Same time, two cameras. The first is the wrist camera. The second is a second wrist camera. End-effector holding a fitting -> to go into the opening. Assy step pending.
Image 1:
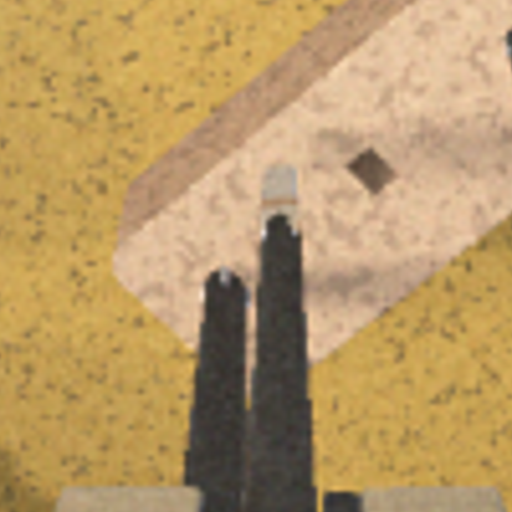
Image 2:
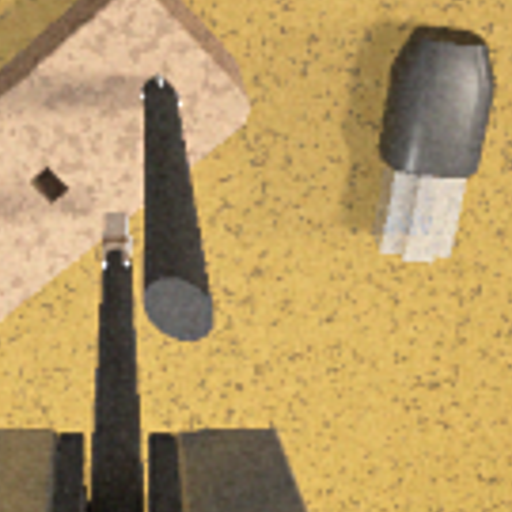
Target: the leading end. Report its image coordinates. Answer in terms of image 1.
(281, 184)
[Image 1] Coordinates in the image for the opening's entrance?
(371, 171)
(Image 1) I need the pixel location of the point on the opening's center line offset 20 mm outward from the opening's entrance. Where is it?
(383, 261)
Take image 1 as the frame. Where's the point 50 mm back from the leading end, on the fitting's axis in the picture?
(280, 483)
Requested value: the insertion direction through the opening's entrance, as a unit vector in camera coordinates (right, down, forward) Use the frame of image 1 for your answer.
[-0.02, -0.39, 0.92]
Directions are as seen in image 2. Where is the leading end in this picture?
(117, 225)
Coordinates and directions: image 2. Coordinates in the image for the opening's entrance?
(49, 185)
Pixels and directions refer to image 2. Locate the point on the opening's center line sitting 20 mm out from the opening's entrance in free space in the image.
(40, 251)
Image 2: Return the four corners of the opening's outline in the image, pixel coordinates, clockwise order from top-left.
(28, 181), (47, 166), (70, 189), (52, 204)
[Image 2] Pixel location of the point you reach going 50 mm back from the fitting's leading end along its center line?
(116, 451)
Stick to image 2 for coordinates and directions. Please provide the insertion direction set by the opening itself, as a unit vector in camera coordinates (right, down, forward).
[-0.01, -0.39, 0.92]
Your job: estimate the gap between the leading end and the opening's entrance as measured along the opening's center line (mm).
8 mm
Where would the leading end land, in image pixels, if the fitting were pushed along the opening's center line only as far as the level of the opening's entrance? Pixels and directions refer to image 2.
(117, 200)
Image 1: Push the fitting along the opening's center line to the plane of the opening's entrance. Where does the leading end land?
(280, 151)
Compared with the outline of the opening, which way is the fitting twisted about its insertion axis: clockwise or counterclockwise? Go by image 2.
It's twisted clockwise.
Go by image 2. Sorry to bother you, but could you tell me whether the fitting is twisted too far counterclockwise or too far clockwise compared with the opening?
Clockwise
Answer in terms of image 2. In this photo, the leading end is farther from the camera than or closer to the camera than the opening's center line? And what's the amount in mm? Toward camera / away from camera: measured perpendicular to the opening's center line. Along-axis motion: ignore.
Farther, 2 mm
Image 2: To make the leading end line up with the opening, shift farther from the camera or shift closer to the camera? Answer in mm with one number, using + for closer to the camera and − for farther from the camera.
2
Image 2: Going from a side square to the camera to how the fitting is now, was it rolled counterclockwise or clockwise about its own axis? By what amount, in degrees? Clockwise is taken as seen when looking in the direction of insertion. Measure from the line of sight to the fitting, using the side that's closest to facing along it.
Unclear from this view: somewhere between 8.0° clockwise and 24.0° counterclockwise. I'd look again from closer, or from another side.
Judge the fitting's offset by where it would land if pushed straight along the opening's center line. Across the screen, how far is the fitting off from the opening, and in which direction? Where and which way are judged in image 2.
10 mm to the right
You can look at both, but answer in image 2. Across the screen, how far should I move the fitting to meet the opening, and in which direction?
10 mm to the left
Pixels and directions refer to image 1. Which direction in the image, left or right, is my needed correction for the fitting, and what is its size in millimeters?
Right, 10 mm
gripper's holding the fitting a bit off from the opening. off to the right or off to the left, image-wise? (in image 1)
to the left
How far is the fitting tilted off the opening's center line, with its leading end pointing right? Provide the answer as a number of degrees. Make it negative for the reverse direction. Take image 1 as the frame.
0.2
